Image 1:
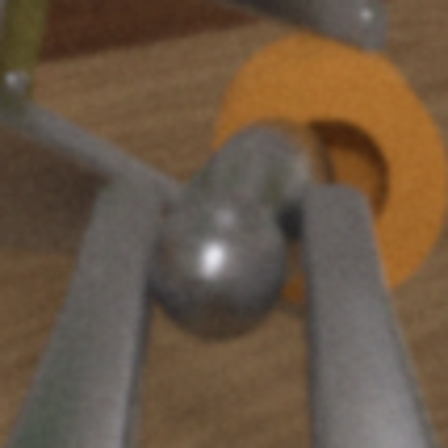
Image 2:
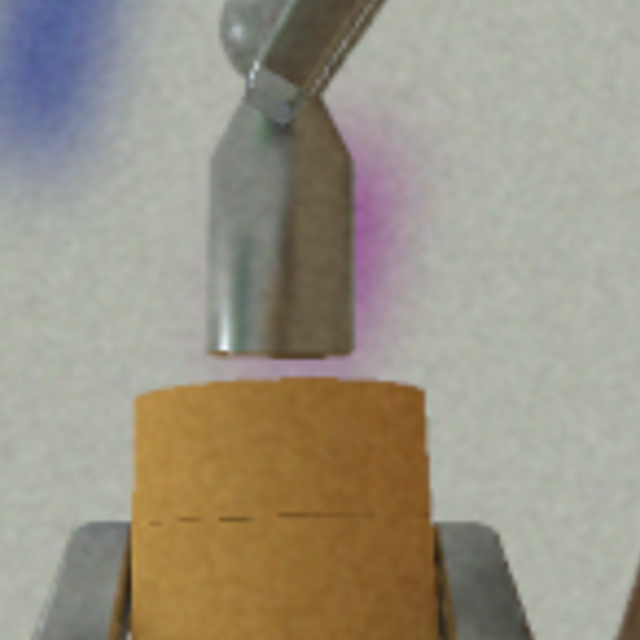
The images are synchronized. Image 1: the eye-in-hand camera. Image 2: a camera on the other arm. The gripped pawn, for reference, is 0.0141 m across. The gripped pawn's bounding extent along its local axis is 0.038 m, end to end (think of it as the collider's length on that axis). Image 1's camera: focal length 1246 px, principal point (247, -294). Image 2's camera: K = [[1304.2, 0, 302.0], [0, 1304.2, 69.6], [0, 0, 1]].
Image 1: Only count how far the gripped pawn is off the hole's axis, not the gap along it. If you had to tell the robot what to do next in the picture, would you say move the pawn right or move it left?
I'd say move it right.

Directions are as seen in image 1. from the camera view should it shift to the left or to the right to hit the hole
to the right

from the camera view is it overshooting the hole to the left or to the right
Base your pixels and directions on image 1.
to the left

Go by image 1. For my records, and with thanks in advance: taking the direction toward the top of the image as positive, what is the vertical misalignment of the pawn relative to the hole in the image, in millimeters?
+1 mm

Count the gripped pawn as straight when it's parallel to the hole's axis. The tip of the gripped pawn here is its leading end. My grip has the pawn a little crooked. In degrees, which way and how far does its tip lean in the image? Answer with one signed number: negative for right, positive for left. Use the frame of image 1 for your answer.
-11°

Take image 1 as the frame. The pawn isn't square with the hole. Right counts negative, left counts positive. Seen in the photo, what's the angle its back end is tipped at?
11°

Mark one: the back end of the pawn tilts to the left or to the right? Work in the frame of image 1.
left
